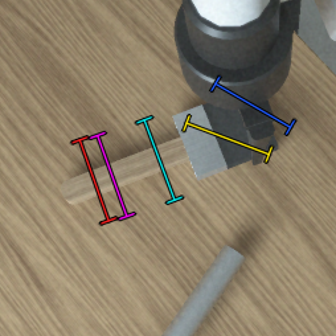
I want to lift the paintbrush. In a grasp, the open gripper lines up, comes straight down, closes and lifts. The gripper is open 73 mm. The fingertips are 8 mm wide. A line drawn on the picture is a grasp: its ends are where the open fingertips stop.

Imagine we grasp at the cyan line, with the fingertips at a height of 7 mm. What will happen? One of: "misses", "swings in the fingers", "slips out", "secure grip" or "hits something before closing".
secure grip
